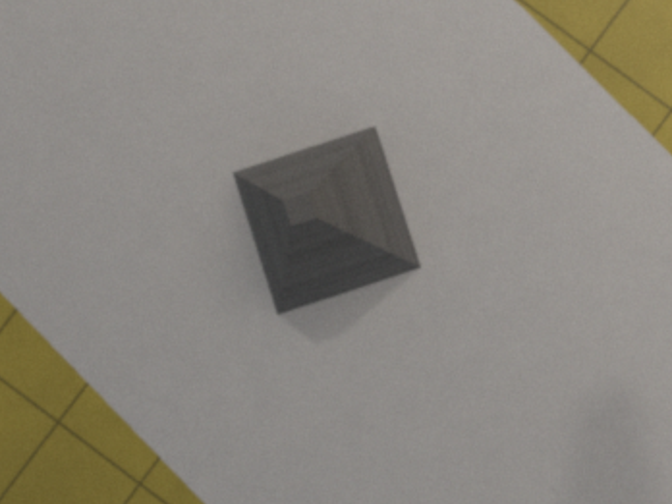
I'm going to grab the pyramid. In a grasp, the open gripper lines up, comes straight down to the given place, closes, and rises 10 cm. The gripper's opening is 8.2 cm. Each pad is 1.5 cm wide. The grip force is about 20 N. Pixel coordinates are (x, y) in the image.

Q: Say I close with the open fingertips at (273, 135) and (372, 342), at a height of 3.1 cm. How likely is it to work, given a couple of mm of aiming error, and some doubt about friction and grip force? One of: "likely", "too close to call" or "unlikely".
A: too close to call
